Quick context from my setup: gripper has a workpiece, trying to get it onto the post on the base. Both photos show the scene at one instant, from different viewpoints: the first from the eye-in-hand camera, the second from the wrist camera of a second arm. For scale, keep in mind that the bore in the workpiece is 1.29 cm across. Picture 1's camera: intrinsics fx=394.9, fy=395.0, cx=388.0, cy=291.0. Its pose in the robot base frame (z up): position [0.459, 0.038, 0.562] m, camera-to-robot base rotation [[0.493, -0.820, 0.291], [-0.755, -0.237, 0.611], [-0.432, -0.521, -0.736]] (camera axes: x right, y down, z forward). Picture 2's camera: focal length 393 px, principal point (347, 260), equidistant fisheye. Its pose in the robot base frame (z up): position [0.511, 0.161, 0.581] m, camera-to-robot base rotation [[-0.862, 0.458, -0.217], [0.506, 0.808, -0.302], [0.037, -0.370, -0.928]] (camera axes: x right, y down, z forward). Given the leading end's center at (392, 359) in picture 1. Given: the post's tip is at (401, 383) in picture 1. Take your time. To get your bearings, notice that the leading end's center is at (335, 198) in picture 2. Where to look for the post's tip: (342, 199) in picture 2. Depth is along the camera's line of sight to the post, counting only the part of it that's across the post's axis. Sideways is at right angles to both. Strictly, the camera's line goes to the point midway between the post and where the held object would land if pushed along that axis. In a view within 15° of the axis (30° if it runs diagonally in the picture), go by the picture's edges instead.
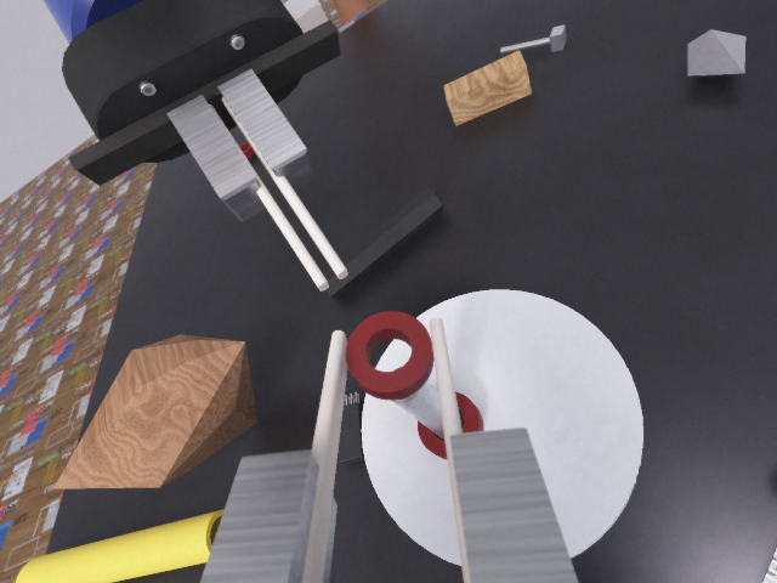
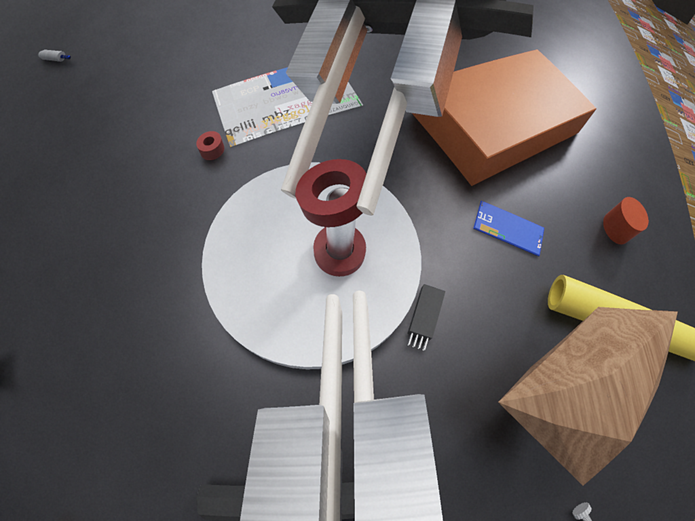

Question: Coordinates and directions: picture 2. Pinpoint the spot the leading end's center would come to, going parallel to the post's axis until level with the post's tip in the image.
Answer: (335, 209)
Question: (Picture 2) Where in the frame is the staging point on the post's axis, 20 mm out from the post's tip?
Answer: (343, 167)
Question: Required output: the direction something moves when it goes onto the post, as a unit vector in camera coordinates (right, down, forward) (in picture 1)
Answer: [0.43, 0.52, 0.74]
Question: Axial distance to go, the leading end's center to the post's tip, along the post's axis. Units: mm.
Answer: 7.3 mm
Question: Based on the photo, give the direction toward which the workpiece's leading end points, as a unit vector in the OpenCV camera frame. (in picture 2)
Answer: [0.20, 0.51, 0.84]
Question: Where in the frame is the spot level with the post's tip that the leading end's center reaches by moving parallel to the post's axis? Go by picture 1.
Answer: (402, 368)
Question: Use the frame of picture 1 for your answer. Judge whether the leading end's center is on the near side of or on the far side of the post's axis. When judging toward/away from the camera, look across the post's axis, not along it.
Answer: far side
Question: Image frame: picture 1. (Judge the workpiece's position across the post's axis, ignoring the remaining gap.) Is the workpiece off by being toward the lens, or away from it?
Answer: Away from the lens, 3.2 mm.
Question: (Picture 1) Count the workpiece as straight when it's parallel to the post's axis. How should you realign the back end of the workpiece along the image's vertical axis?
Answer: Tilt it down
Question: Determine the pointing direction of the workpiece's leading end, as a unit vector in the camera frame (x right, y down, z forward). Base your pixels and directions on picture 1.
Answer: [0.16, 0.54, 0.83]
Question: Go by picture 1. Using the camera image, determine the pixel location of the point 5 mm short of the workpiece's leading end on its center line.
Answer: (389, 352)
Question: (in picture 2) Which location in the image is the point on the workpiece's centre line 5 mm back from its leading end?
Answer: (332, 189)
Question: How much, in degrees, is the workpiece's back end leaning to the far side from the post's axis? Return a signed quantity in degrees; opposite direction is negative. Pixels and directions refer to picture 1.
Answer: -13
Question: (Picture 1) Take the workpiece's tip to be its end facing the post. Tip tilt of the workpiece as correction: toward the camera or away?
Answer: As correction, the tip should be tilted 13° toward the camera.
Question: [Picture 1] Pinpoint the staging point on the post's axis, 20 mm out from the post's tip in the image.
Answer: (370, 356)
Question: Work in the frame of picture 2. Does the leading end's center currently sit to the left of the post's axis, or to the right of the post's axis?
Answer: left
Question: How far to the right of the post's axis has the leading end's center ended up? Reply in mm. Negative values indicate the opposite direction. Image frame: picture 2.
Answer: -2.2
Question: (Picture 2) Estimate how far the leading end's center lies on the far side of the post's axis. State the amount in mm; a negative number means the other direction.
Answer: -4.1
